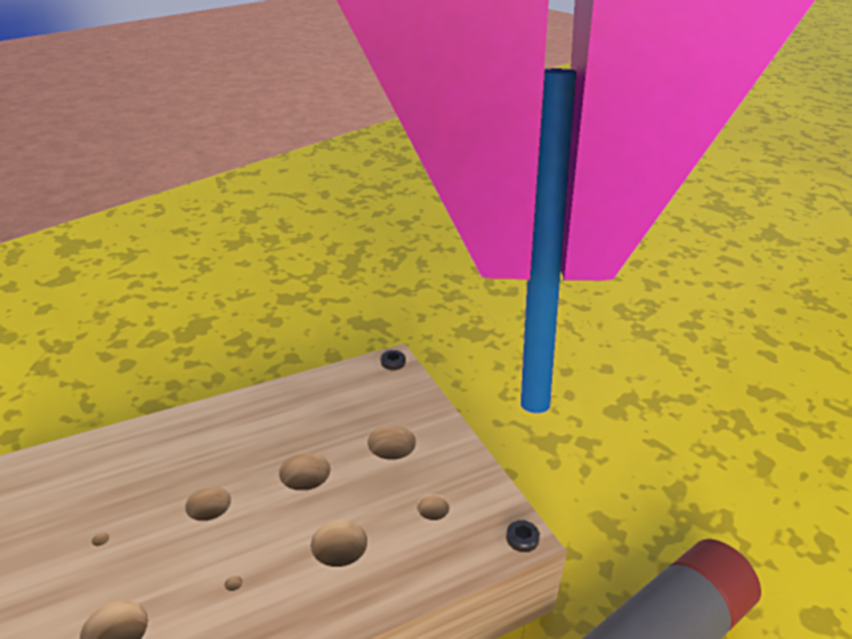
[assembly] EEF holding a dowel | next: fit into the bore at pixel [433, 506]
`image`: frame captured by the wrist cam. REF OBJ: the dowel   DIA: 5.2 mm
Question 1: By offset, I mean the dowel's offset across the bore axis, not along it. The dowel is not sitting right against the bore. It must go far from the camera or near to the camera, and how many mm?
Near to the camera, by 9 mm.
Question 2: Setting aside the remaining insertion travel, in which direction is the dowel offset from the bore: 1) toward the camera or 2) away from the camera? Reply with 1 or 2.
2
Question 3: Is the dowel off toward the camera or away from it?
away
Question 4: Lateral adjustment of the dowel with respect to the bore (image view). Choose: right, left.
Left
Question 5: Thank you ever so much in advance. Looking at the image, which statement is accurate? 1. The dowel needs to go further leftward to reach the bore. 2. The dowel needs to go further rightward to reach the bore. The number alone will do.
1
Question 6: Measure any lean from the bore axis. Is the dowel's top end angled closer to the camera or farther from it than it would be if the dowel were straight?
It's angled farther from the camera.
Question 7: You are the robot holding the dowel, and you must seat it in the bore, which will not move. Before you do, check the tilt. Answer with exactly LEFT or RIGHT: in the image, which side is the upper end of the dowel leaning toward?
LEFT
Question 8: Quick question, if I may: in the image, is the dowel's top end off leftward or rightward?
It is off 3° leftward.
